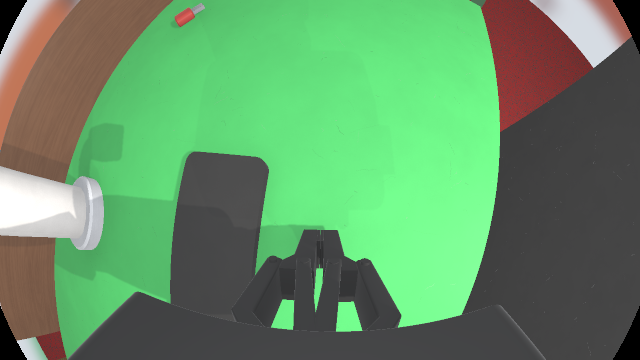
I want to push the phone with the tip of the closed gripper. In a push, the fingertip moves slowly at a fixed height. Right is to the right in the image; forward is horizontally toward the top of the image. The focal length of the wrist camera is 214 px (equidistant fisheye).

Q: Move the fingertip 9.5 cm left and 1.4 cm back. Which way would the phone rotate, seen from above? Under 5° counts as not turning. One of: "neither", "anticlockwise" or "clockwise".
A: neither

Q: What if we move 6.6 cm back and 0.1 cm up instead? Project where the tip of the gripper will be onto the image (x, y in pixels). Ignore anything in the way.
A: (320, 330)

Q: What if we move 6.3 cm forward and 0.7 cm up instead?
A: (320, 150)

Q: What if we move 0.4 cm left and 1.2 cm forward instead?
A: (314, 225)
